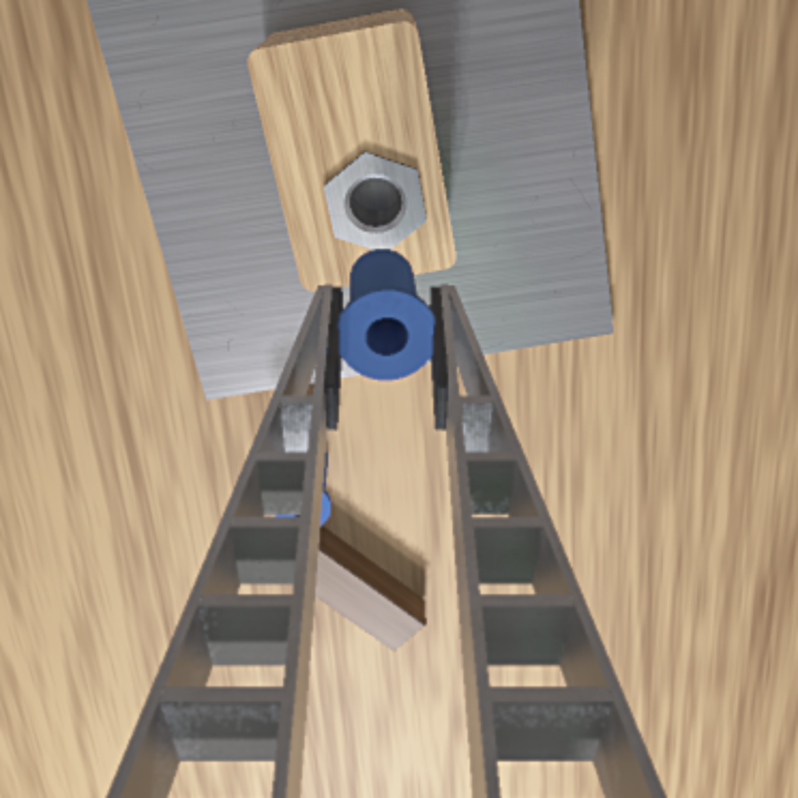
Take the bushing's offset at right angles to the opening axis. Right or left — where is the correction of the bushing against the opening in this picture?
Left
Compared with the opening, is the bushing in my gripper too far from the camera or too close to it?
It's too far from the camera.
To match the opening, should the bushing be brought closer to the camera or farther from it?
Closer
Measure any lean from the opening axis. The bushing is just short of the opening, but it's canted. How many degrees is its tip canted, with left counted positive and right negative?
+2°
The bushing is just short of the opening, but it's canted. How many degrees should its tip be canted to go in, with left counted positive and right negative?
-2°
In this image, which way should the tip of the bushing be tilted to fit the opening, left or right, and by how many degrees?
Right, 2 degrees
